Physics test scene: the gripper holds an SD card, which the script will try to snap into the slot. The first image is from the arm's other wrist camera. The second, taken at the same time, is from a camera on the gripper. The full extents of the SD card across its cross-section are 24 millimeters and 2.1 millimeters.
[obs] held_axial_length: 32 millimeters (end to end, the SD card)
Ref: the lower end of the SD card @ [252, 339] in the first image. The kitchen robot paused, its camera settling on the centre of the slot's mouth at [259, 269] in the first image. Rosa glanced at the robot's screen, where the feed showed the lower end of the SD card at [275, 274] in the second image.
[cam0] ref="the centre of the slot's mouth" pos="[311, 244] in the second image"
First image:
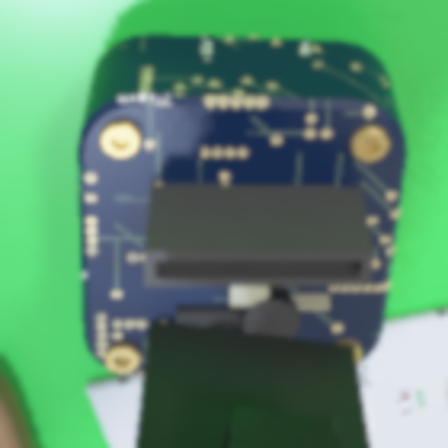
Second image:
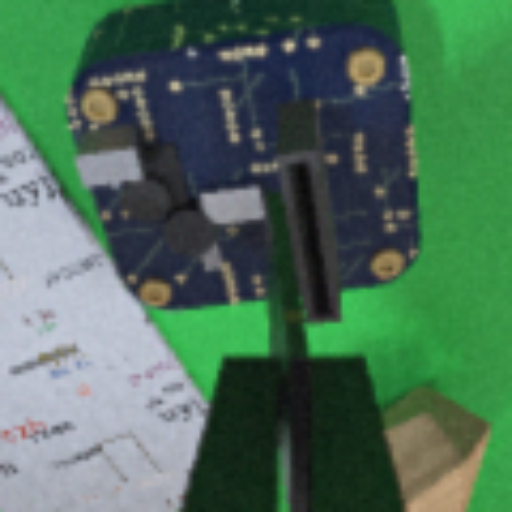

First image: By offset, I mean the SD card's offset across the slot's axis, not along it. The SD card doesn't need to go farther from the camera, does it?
No, it doesn't.

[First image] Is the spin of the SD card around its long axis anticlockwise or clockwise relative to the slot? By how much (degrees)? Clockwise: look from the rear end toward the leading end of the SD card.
9° clockwise

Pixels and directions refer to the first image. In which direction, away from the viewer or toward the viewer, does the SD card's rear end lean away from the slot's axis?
Toward

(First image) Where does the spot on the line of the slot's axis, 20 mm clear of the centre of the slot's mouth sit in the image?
[265, 392]

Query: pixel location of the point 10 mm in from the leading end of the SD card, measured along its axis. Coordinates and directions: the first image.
[254, 396]

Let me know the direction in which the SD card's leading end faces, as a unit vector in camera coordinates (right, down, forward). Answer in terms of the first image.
[-0.13, -0.39, 0.91]

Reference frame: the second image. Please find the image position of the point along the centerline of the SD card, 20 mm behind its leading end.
[289, 374]

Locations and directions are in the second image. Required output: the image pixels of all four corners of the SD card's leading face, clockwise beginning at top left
[265, 190], [282, 190], [283, 347], [268, 348]

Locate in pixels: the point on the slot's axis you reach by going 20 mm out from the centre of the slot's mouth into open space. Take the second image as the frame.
[313, 340]

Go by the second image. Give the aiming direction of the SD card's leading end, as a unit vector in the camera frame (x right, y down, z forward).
[-0.09, -0.66, 0.74]

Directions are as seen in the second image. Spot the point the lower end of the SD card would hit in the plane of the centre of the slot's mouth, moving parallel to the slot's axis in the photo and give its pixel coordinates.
[275, 243]

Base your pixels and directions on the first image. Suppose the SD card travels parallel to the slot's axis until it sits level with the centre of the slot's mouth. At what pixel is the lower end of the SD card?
[251, 299]
